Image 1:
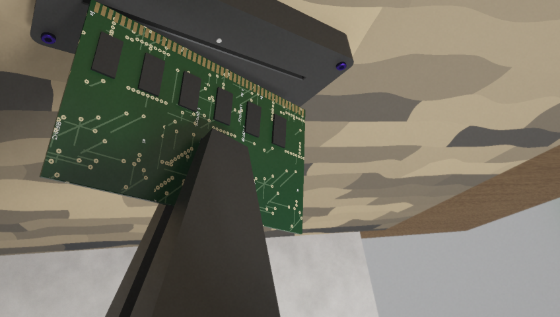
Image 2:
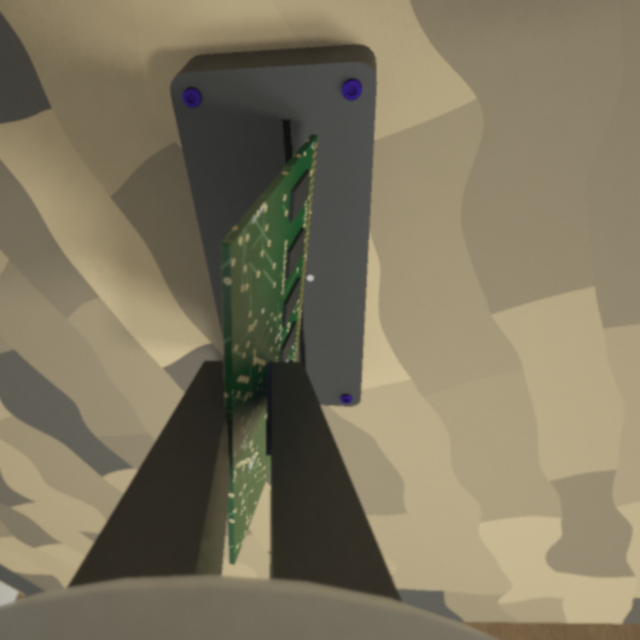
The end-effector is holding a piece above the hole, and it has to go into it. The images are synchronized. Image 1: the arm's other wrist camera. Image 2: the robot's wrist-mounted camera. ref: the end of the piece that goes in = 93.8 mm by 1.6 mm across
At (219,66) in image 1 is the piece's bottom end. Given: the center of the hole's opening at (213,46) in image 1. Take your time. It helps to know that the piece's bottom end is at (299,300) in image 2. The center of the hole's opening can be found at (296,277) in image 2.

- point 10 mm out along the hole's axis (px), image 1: (215,67)
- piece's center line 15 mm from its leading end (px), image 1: (214,100)
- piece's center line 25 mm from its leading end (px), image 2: (274,354)
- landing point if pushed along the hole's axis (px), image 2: (303,278)
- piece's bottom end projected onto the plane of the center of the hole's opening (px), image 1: (217,43)
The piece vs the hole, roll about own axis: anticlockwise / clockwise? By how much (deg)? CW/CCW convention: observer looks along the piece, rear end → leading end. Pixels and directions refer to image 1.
clockwise, 6°
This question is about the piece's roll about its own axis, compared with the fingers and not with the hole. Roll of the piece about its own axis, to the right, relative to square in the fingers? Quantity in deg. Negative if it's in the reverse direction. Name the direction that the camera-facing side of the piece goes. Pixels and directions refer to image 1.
1
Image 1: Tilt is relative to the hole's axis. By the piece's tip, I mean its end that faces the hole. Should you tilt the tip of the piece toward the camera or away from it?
away
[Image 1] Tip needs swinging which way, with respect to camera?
Away from the camera.
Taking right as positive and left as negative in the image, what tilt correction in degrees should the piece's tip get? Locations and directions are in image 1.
-10°
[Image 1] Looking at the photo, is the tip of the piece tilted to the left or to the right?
To the right.
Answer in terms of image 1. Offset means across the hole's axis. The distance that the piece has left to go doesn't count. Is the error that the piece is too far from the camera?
No
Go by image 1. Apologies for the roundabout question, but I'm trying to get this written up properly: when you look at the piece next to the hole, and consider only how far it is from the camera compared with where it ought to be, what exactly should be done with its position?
Move it farther from the camera
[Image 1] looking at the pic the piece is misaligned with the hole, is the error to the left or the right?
to the right
